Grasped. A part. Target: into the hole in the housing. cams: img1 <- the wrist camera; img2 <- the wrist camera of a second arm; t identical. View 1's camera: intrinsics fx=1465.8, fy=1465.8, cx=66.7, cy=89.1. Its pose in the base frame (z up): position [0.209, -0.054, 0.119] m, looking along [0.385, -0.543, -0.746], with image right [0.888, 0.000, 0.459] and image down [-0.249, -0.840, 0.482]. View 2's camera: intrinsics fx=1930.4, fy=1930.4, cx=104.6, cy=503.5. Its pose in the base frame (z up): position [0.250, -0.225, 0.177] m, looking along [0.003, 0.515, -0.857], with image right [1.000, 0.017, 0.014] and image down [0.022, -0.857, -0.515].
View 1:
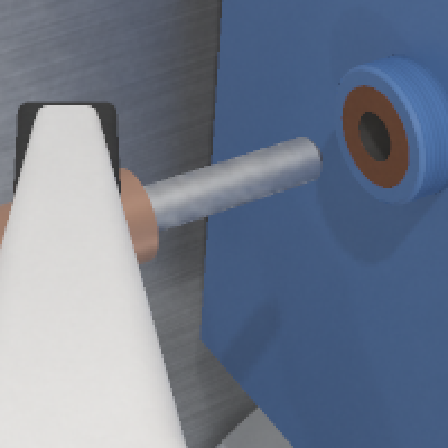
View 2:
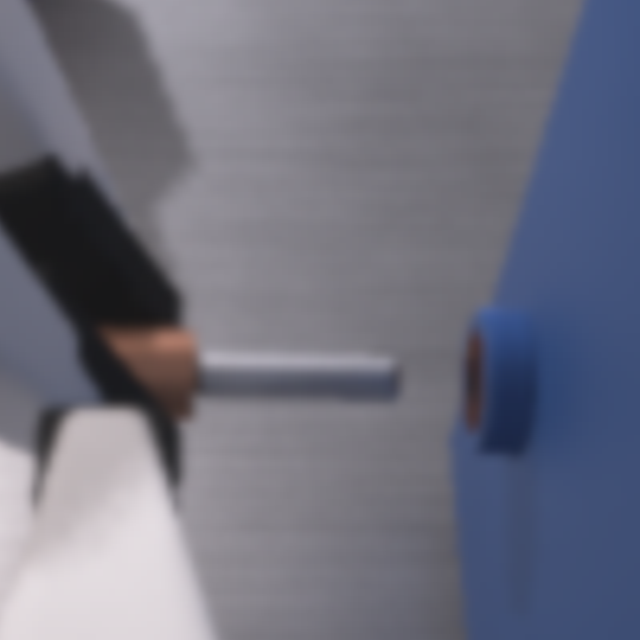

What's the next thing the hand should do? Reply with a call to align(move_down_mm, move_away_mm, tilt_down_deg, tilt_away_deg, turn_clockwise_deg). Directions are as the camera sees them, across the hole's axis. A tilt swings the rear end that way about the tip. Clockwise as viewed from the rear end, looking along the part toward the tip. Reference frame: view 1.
align(0.0, 0.0, 0, 0, 0)
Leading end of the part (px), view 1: (313, 156)
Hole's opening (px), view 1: (374, 136)
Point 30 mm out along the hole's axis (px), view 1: (76, 233)
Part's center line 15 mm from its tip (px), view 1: (165, 204)
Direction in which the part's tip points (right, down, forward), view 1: [0.89, -0.25, 0.39]
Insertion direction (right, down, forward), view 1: [0.89, -0.25, 0.39]
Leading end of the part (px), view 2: (398, 380)
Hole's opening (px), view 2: (473, 381)
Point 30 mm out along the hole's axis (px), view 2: (133, 374)
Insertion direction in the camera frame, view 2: [1.00, 0.02, 0.00]
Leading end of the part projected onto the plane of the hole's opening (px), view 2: (473, 381)
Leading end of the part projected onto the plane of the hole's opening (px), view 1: (374, 136)
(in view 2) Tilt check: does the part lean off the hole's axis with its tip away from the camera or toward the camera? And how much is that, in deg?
0.0°
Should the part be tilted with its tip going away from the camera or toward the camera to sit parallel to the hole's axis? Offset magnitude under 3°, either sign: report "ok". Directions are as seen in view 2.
ok
